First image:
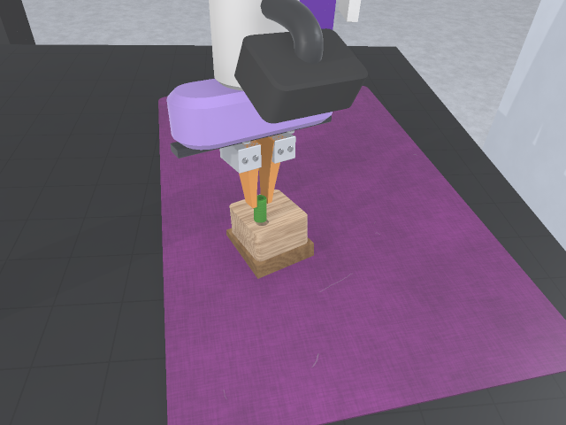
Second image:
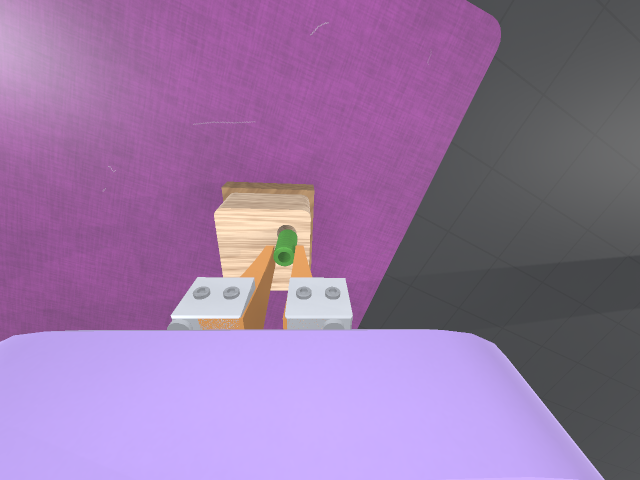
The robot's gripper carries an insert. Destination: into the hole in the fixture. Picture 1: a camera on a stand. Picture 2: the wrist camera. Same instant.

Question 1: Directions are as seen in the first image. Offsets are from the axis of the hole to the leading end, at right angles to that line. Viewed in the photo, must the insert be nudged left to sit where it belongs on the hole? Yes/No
No
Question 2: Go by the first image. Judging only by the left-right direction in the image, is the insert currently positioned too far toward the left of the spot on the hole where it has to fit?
Yes
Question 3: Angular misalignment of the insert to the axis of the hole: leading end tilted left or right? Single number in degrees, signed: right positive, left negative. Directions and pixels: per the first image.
-2
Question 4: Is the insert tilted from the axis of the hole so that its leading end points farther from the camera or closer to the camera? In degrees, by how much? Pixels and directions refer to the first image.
closer, 1 deg
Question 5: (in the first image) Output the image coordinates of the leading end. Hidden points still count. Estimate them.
(260, 219)
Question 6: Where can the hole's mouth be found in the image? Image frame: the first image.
(262, 222)
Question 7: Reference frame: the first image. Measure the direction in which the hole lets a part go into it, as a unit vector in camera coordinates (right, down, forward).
[0.02, 0.83, 0.56]
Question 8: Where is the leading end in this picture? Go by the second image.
(288, 238)
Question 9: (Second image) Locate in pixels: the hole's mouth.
(286, 233)
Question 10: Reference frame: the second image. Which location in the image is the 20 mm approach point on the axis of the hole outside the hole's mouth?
(284, 253)
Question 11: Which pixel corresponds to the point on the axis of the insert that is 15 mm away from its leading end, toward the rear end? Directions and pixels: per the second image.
(285, 252)
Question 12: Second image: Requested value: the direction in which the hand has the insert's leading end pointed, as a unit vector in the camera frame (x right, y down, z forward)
[-0.03, -0.45, 0.89]
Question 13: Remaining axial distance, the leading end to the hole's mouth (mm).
2.1 mm
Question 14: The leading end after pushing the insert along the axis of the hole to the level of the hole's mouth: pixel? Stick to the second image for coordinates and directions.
(288, 236)
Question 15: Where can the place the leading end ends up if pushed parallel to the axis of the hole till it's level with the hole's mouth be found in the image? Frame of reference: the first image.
(260, 221)
